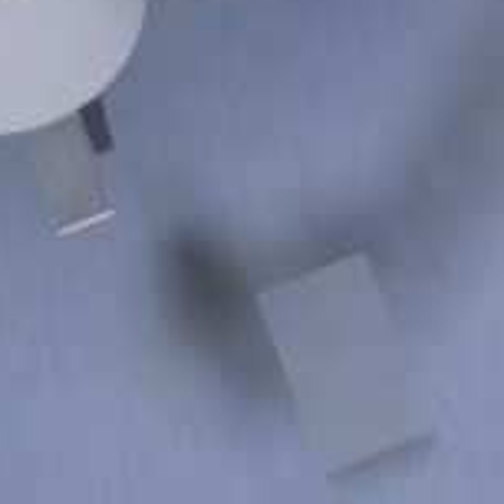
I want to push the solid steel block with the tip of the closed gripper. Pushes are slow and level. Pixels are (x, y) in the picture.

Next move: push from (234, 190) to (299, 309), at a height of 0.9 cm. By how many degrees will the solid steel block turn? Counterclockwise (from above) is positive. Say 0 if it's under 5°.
0
